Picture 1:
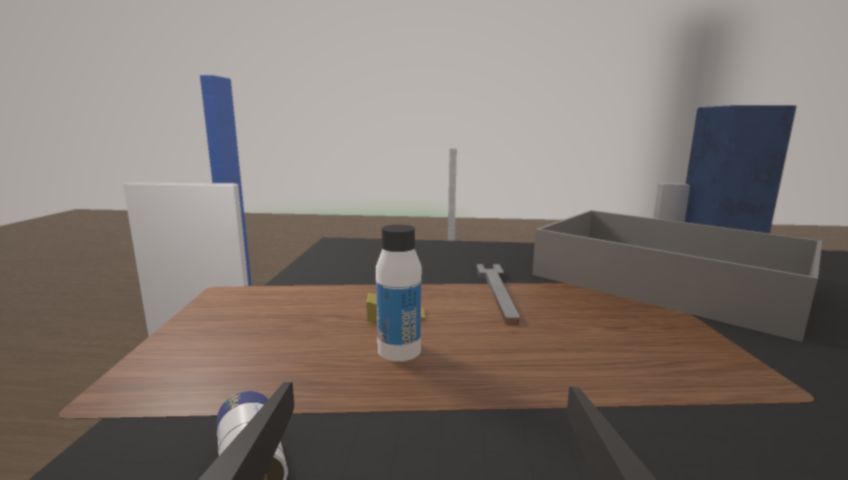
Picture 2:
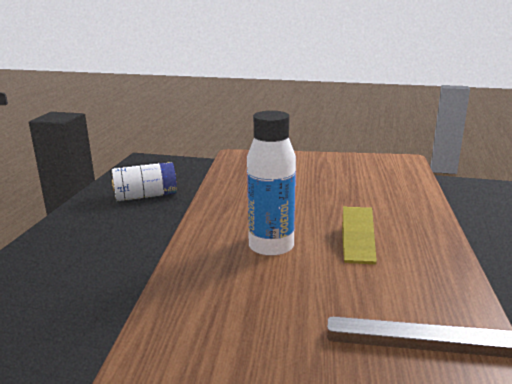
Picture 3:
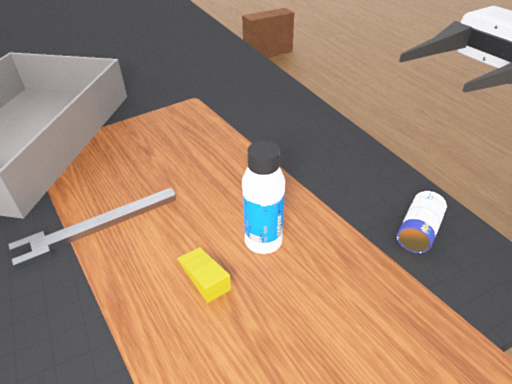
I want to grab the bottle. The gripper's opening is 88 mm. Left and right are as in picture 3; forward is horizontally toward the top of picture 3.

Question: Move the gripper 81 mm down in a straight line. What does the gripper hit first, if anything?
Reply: Nothing
